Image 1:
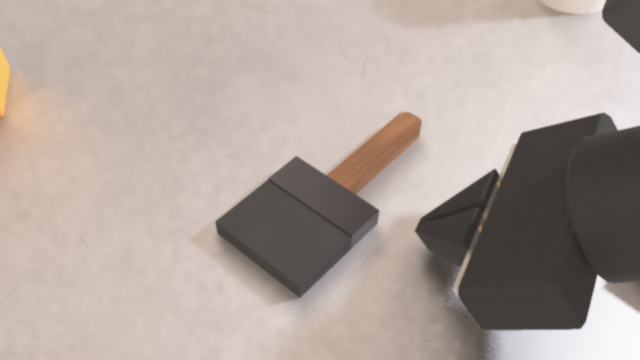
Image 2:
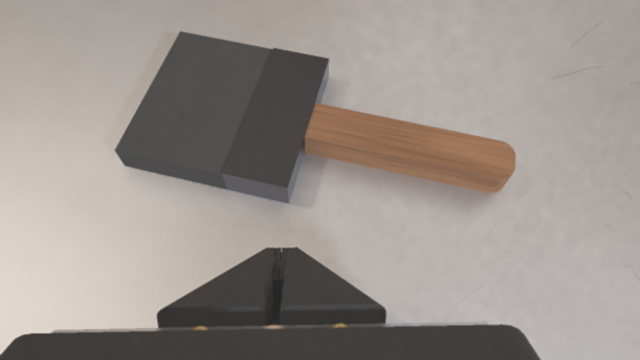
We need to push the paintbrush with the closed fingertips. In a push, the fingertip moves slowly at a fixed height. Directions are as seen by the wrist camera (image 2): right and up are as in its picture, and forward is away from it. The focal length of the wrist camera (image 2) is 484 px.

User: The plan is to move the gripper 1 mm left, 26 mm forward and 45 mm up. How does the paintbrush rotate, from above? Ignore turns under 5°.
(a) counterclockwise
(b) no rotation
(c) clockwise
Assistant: b

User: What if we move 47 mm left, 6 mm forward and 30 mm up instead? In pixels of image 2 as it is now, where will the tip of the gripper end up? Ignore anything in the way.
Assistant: [157, 181]

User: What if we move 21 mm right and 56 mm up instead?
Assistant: [341, 108]

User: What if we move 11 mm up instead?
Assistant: [282, 236]
